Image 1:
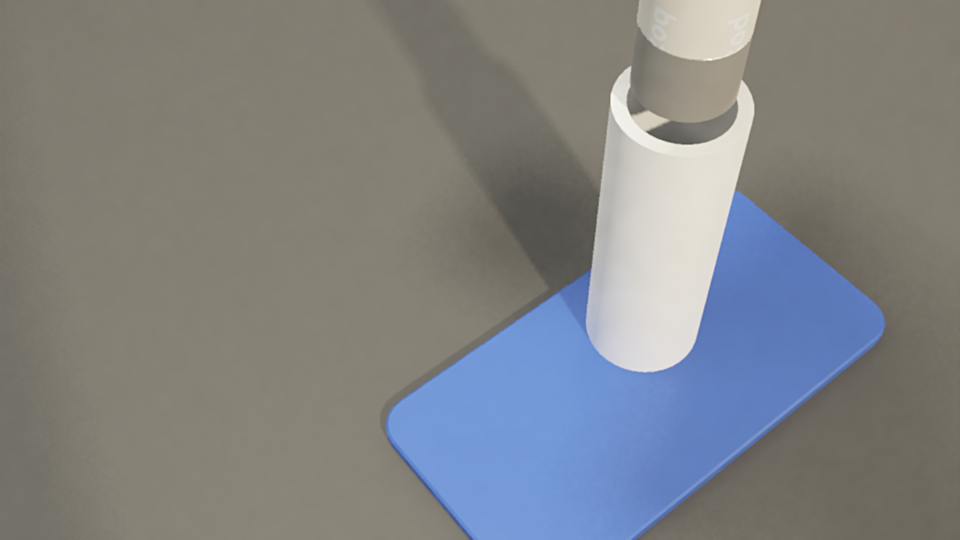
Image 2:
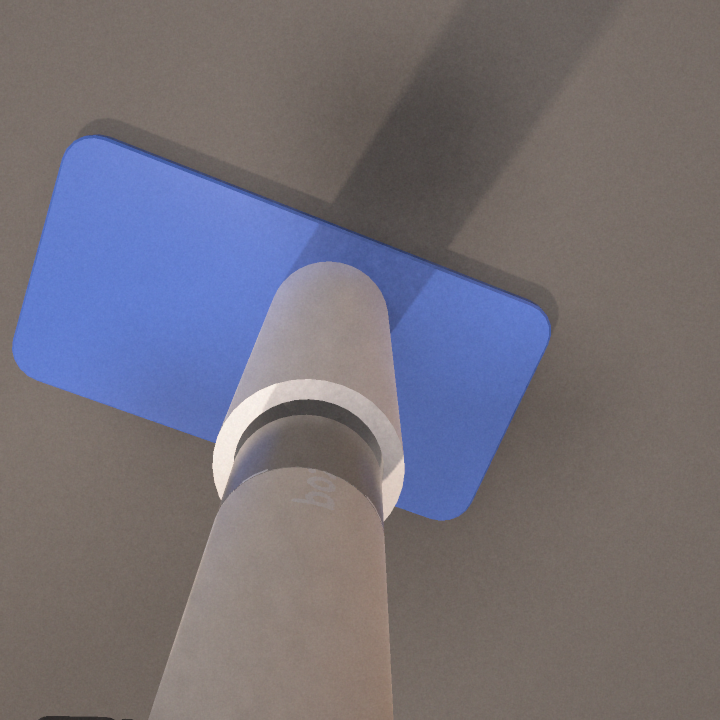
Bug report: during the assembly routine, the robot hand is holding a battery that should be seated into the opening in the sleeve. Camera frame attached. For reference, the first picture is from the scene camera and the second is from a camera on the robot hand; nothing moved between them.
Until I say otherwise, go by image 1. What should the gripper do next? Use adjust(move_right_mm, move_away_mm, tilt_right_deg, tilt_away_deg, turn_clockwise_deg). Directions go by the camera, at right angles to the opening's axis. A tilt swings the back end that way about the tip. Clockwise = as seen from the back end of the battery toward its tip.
adjust(0.3, -0.1, 0, 0, 0)
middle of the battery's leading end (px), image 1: (683, 83)
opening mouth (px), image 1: (682, 103)
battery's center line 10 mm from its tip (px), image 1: (691, 45)
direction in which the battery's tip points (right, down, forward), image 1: [0.01, 0.58, 0.81]
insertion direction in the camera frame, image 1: [0.01, 0.58, 0.81]
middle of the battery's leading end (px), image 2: (306, 483)
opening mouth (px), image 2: (308, 469)
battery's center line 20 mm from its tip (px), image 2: (295, 561)
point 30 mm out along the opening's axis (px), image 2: (292, 588)
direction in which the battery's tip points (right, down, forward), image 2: [0.00, -0.32, 0.95]
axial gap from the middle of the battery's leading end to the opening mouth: 5 mm
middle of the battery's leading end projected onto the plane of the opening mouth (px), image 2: (308, 467)
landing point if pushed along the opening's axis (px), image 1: (680, 102)
